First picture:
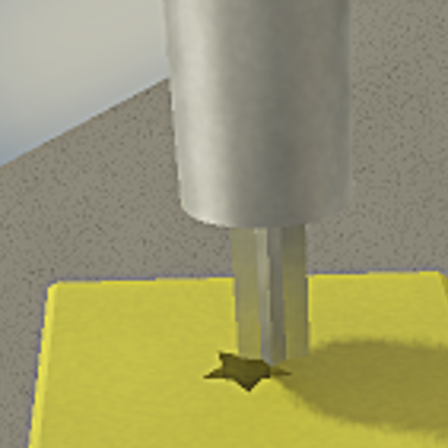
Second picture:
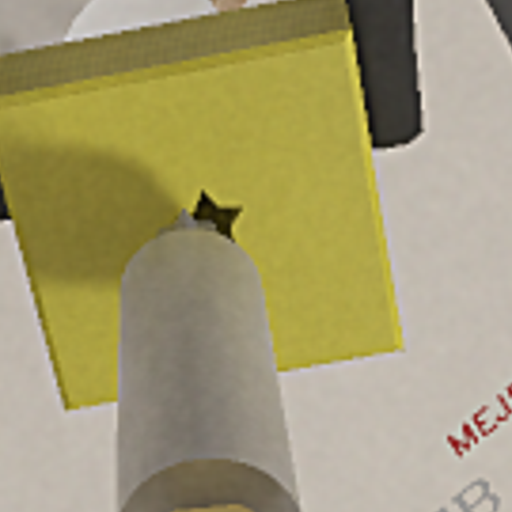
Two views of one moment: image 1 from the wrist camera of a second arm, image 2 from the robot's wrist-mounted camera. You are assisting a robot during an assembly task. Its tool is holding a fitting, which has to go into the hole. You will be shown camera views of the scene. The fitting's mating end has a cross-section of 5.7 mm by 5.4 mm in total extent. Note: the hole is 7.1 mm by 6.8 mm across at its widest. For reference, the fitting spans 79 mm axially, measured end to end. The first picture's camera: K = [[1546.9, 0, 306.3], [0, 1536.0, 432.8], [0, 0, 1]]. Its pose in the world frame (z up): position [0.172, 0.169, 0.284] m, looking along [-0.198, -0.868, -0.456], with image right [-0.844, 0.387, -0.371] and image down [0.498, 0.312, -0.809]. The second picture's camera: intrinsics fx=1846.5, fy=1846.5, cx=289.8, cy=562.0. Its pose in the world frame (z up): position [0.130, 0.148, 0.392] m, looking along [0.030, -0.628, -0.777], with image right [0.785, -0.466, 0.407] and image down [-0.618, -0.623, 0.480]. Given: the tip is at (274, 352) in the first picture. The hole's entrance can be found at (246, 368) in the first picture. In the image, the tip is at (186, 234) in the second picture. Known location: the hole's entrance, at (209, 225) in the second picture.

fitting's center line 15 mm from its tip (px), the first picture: (265, 171)
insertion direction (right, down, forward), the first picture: [-0.01, 0.84, 0.54]
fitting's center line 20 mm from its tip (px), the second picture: (194, 333)
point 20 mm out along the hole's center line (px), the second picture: (207, 306)
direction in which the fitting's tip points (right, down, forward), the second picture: [-0.08, -0.58, 0.81]
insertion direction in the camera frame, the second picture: [-0.03, -0.51, 0.86]
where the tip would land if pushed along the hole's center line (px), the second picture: (187, 228)
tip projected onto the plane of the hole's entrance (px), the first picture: (274, 368)

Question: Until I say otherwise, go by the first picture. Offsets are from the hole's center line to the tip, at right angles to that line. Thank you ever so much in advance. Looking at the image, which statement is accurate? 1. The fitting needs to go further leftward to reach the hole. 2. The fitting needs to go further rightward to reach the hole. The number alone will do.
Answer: 1

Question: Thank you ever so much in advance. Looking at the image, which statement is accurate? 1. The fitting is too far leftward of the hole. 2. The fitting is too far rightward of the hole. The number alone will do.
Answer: 2

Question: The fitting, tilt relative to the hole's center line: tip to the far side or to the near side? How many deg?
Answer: 5° to the near side

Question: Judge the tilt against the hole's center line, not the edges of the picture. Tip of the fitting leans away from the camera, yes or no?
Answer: No

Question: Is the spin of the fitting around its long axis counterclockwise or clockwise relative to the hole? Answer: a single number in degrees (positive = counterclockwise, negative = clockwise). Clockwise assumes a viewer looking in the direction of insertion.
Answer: -6

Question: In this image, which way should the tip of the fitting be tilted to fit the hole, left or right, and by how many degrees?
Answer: Left, 2 degrees
